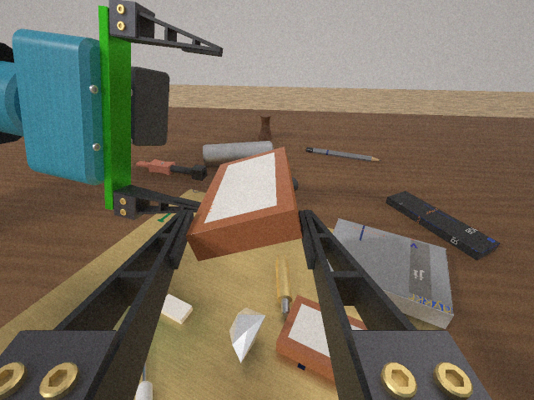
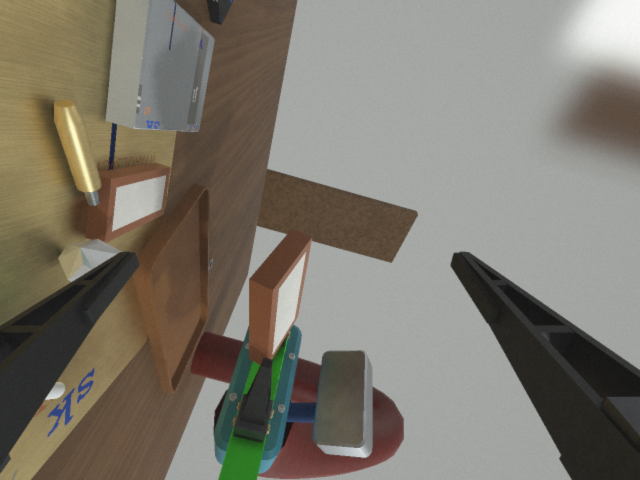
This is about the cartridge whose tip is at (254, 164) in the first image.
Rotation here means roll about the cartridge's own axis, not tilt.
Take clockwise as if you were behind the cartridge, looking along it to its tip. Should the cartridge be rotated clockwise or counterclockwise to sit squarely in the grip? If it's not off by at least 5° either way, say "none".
clockwise
